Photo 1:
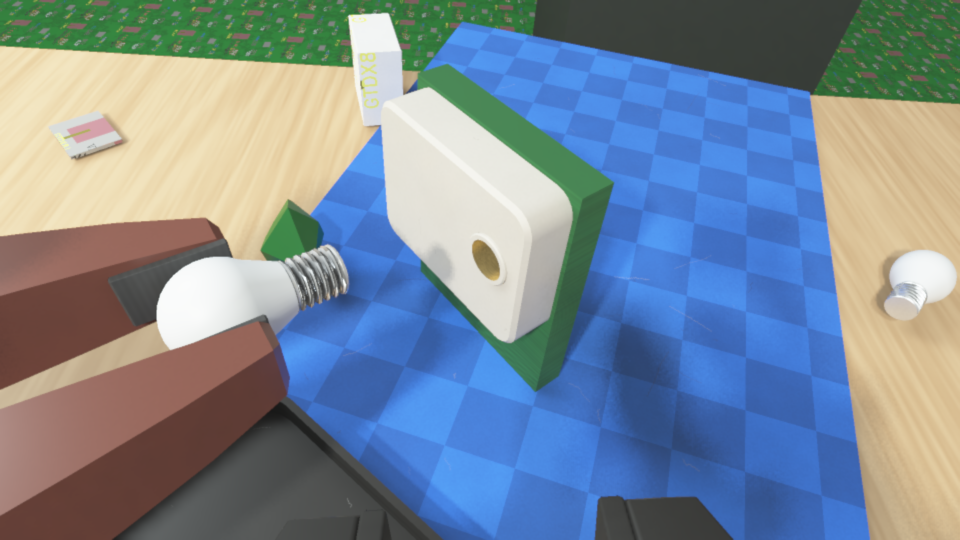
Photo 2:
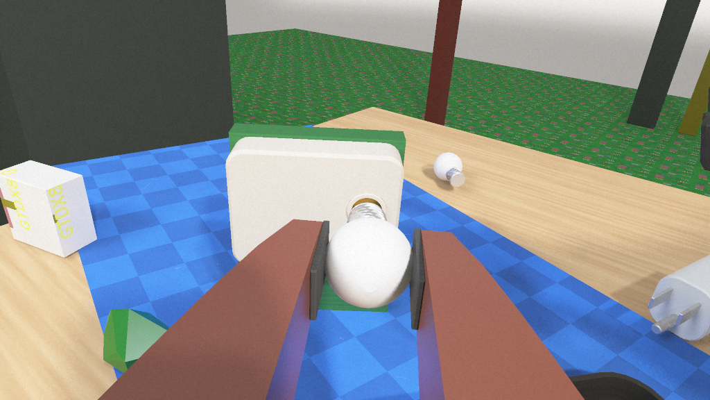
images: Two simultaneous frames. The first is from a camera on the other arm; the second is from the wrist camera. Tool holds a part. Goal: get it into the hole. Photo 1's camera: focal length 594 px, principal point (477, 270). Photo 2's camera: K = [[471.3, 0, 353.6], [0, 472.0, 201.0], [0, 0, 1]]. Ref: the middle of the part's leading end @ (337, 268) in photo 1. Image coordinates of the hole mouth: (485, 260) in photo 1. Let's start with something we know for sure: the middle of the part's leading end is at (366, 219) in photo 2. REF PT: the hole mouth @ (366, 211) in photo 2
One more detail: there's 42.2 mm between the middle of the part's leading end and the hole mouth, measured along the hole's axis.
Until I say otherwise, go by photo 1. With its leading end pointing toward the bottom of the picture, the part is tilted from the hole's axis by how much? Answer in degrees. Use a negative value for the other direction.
4
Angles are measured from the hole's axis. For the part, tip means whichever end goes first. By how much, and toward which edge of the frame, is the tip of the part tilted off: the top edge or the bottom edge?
4° toward the bottom edge
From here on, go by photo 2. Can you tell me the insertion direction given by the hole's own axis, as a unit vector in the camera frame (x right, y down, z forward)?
[-0.01, -0.46, 0.89]
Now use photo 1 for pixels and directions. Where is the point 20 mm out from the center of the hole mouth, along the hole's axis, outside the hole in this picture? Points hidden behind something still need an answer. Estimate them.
(426, 291)
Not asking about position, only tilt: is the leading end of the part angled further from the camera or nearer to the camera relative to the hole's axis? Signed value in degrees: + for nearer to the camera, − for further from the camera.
-3
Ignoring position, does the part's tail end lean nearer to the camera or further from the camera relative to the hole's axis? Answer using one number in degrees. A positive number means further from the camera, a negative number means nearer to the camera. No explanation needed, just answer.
-3
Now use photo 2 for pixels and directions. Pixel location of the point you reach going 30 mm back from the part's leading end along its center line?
(369, 270)
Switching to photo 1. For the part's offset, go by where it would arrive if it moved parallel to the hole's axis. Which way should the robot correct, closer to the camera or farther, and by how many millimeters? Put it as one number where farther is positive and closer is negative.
+14 mm
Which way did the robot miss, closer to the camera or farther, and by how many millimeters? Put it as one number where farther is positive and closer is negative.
-14 mm
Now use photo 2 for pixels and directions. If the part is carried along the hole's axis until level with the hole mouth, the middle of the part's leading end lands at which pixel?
(363, 165)
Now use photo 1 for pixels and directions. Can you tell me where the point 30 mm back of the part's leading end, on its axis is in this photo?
(199, 320)
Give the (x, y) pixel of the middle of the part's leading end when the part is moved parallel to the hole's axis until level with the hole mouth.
(484, 199)
